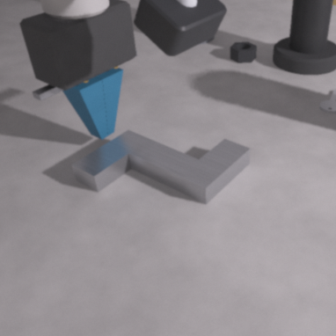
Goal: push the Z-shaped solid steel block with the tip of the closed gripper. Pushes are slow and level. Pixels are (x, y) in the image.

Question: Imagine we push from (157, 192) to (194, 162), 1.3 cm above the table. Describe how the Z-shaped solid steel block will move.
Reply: It slides, and turns counterclockwise by about 30° (seen from above).
